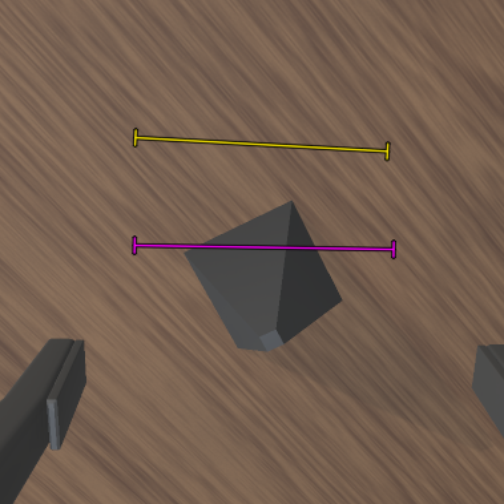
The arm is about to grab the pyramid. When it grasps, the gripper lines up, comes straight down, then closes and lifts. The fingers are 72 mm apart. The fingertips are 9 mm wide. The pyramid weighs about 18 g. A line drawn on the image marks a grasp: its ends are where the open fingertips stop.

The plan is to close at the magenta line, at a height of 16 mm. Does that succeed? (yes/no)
no
